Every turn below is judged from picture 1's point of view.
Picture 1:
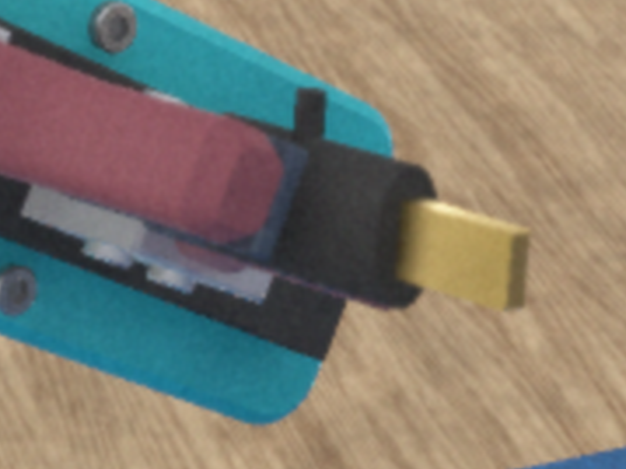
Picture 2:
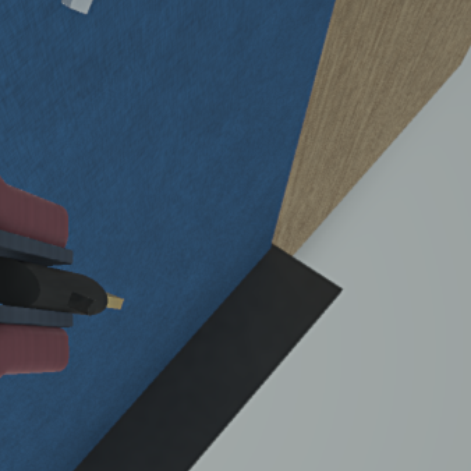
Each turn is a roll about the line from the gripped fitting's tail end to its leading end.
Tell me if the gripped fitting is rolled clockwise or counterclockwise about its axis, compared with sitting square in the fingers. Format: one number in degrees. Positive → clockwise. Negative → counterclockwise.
-22

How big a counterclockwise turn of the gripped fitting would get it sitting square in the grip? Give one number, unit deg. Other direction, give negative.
-22
